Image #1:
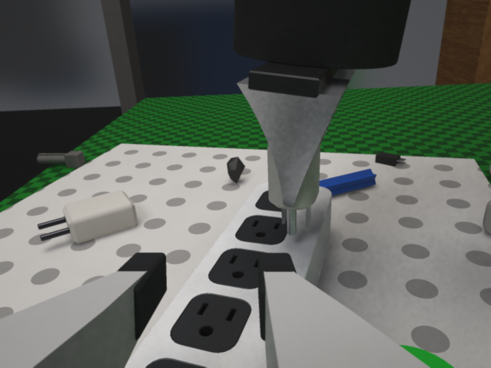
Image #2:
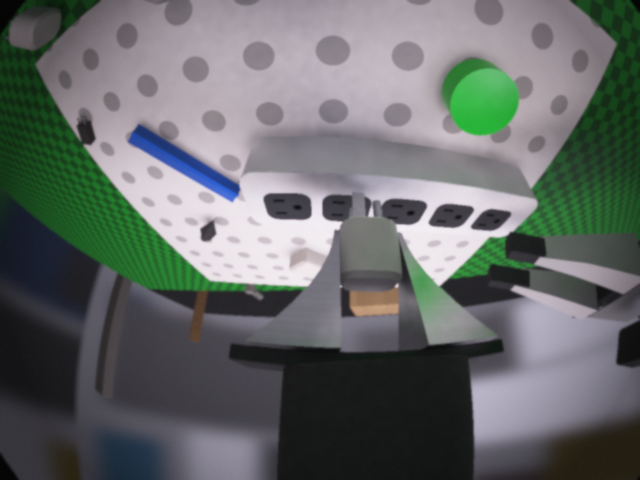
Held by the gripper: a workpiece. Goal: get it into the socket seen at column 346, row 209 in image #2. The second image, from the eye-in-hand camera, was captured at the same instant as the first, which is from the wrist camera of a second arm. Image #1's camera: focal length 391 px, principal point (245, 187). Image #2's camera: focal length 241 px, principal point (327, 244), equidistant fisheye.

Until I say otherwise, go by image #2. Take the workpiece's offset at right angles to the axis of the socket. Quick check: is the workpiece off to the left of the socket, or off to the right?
It's off to the right.
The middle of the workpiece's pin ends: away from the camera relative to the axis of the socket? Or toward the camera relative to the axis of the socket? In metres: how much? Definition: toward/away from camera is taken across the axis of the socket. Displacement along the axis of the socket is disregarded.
toward, 0.018 m
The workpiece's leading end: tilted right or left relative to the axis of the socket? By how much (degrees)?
right, 1°
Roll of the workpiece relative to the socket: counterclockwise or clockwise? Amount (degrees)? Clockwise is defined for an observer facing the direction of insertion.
0°
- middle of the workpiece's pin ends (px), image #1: (294, 227)
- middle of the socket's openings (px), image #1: (263, 228)
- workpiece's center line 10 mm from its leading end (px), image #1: (294, 210)
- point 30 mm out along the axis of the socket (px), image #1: (261, 180)
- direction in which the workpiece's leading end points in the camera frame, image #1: [0.05, 0.91, 0.41]
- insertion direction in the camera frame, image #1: [0.06, 0.91, 0.42]
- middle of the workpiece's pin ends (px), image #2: (365, 201)
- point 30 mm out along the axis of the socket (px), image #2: (346, 252)
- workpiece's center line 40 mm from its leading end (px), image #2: (369, 269)
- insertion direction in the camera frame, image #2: [0.03, -0.87, 0.49]
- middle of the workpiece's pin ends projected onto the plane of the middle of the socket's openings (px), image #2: (364, 189)
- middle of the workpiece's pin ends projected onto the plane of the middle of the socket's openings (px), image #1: (294, 241)
